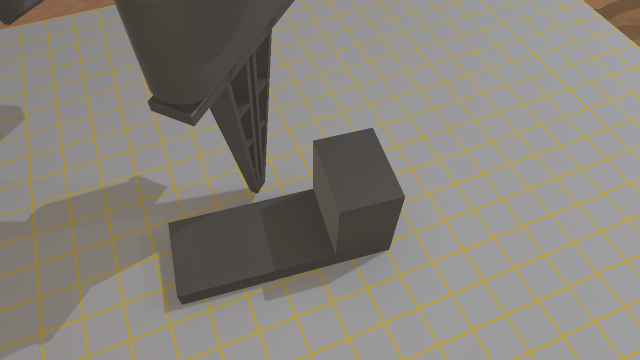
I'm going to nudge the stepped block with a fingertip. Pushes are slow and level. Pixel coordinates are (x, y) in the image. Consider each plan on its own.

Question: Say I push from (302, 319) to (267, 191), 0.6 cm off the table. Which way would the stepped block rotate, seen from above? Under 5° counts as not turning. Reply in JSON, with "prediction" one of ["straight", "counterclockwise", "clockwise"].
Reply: {"prediction": "clockwise"}

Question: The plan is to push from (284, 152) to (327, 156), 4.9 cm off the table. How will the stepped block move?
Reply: It slides, and turns clockwise by about 10° (seen from above).

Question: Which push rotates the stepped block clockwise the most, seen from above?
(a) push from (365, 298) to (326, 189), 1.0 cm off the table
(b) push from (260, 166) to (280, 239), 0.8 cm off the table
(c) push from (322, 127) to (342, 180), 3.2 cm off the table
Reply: (c)

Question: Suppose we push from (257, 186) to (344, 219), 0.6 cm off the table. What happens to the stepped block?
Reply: It slides, and turns clockwise by about 10° (seen from above).

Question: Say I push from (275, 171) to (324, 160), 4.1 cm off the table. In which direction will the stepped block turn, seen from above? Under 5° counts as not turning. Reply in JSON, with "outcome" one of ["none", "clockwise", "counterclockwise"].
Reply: {"outcome": "clockwise"}

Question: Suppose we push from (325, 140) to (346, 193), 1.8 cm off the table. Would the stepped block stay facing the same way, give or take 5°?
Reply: No.

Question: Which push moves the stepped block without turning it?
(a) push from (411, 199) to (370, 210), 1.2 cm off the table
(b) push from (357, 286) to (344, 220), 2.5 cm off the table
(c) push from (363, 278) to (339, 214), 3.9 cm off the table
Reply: (a)

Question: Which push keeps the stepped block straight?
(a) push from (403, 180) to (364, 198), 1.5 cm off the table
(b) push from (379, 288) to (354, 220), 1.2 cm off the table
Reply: (a)
